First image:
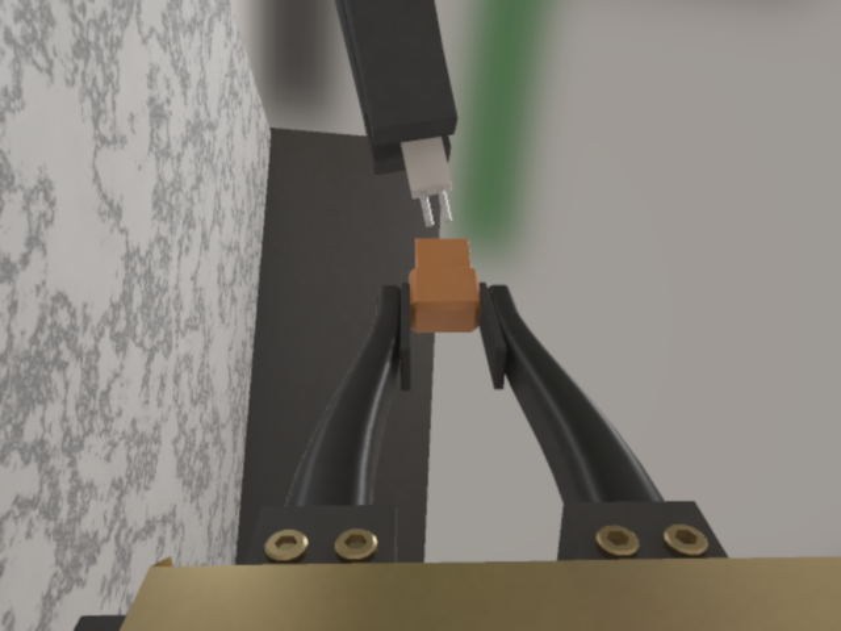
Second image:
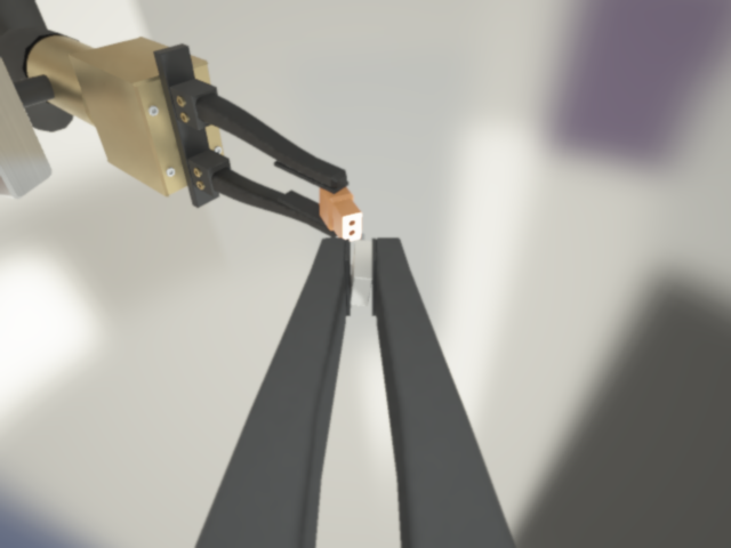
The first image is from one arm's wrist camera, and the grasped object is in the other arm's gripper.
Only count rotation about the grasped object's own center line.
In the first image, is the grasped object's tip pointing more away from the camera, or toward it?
Toward
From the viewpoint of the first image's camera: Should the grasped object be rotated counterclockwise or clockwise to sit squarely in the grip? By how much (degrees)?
Clockwise, 8 degrees
